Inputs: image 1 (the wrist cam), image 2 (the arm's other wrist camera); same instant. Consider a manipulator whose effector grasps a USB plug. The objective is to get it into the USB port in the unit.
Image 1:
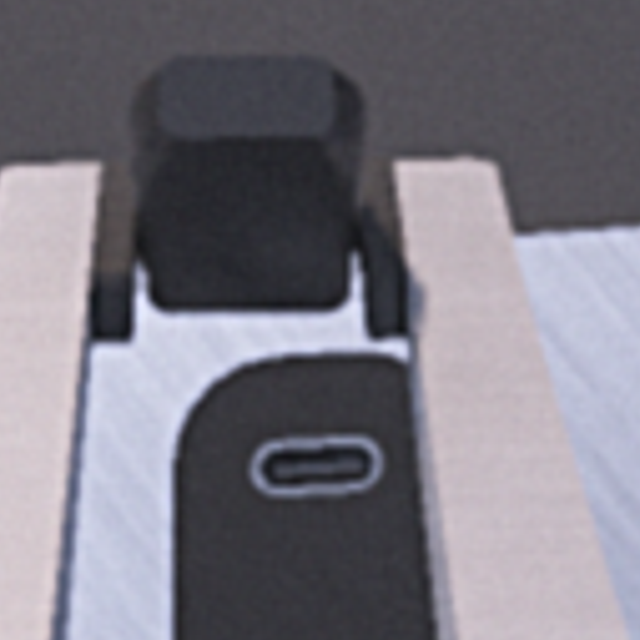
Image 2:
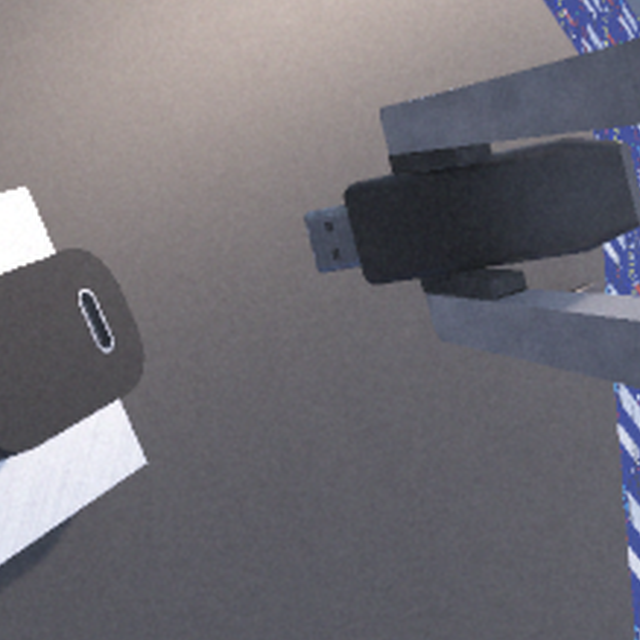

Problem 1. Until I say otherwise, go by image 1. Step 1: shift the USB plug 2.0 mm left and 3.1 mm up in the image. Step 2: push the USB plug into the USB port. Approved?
Not yet. That move goes the wrong way. Tilt the USB plug's tail end 11° left, pivoting on its tip. Move the USB plug 2.0 mm left and 3.1 mm down in the image. Then slide it straight in.
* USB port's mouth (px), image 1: [316, 466]
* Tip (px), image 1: [249, 297]
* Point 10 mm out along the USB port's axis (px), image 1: [291, 435]
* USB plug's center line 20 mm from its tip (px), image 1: [247, 207]
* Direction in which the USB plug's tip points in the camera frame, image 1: [-0.01, 0.33, 0.94]
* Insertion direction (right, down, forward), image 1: [0.19, 0.33, 0.92]
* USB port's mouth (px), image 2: [95, 320]
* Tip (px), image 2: [313, 242]
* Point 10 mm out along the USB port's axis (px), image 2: [147, 297]
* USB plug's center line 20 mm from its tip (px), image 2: [461, 215]
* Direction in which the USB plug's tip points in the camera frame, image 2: [-0.79, 0.20, 0.57]
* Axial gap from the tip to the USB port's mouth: 35.5 mm
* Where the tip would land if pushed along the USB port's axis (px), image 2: [112, 328]
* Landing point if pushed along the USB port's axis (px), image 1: [342, 425]

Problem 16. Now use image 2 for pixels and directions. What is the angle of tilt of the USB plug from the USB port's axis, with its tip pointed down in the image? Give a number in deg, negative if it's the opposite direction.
-11

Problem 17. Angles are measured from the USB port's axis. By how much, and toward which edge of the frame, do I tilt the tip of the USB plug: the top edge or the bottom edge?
11° toward the bottom edge

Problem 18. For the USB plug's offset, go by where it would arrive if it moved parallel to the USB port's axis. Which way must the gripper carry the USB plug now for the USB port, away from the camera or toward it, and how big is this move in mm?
Toward the camera, 3.1 mm.

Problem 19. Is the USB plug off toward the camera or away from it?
away
